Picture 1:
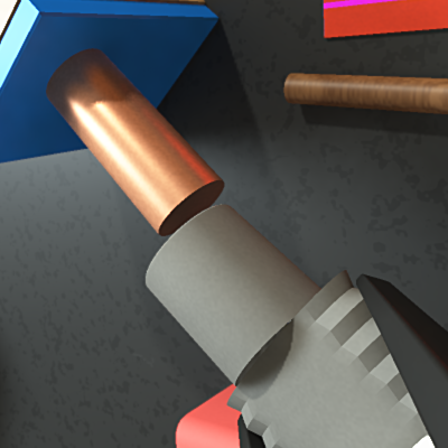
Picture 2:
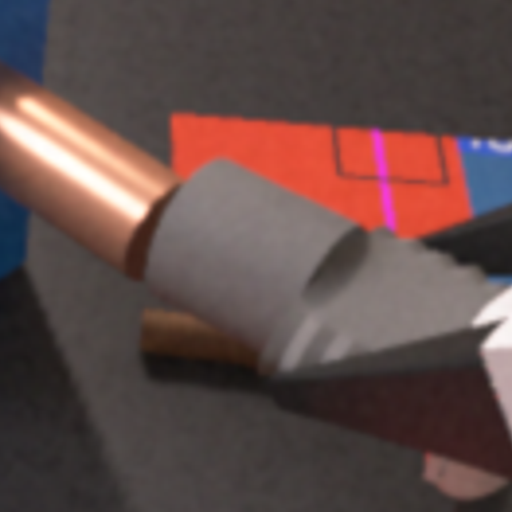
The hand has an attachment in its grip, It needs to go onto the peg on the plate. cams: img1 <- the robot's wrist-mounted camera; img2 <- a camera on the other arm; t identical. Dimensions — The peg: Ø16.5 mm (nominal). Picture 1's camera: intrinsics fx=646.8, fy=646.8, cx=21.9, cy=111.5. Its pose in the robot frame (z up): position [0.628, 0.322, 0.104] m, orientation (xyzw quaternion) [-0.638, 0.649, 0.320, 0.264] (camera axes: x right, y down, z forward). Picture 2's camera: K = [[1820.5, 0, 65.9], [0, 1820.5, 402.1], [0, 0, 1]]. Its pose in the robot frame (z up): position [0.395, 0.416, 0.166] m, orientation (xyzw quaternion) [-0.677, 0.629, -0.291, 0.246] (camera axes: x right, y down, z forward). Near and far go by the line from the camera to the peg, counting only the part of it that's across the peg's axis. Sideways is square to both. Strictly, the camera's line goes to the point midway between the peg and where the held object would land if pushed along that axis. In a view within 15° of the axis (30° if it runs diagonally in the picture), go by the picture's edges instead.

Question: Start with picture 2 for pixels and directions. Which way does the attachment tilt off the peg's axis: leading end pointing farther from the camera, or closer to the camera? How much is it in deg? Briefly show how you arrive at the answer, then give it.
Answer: If it were straight, the attachment would be seen about 64° from end-on
It's seen about 68° from end-on
Its tail end leans 68 - 64 = 4° farther from the camera, so its leading end points closer to the camera
Answer: 4 deg closer
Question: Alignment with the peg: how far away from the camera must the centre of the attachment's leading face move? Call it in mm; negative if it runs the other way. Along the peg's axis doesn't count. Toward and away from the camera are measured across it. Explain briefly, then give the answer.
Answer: Picture 2: leading end at (190, 228), peg at (162, 232)
Picture 1: leading end at (188, 246), peg at (191, 208)
Let g be the gap along the axis, d the offset away from picture 2's camera, and s the offset downward in picture 2
s ≈ -2.7 mm
In picture 2 it looks 3.0 mm out along the axis: 0.89 g + 0.45 d = 3.0
In picture 1 it looks -5.1 mm across the axis (right is positive): 0.98 d - 0.21 s = -5.1
Solving: g = 6.3 mm, d = -5.8 mm
Answer: +5.8
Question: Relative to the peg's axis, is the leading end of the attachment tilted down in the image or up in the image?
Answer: Down
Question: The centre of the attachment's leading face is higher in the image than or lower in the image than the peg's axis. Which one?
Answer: Higher
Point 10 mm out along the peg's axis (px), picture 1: (226, 248)
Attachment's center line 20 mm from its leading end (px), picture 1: (271, 330)
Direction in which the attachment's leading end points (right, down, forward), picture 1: [-0.55, -0.59, 0.60]
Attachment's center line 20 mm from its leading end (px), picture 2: (311, 290)
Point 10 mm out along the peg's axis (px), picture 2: (214, 267)
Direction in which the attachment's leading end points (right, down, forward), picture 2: [-0.80, -0.46, 0.39]
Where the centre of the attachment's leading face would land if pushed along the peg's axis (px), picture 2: (157, 206)
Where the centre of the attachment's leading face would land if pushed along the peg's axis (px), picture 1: (167, 221)
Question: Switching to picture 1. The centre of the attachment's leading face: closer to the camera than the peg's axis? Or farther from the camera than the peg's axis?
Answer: Closer
